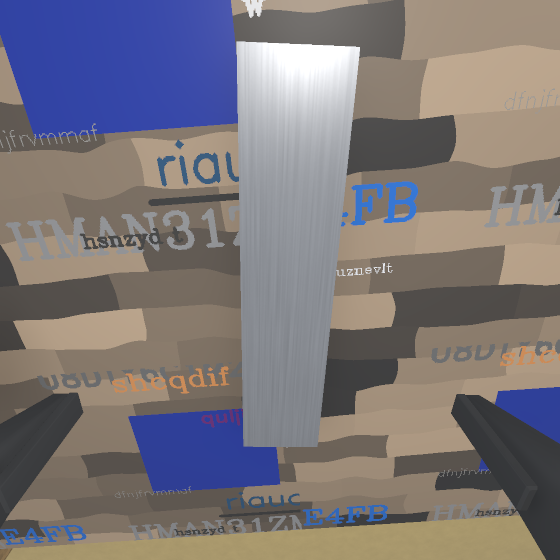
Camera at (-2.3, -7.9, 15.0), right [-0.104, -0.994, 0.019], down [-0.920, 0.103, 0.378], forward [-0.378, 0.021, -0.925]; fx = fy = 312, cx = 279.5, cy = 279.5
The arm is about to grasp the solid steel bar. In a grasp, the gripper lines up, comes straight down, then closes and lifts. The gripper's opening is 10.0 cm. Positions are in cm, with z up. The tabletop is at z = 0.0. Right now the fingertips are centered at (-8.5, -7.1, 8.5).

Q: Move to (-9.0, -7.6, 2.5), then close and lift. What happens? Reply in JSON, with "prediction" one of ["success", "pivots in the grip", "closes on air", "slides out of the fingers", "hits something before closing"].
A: {"prediction": "closes on air"}

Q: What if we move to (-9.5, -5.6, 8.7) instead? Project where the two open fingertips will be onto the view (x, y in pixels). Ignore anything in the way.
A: (34, 441) and (398, 441)

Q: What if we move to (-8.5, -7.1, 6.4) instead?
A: (118, 354) and (419, 356)

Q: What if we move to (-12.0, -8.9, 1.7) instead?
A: (216, 353) and (411, 354)

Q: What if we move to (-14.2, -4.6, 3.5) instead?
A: (130, 421) and (336, 422)
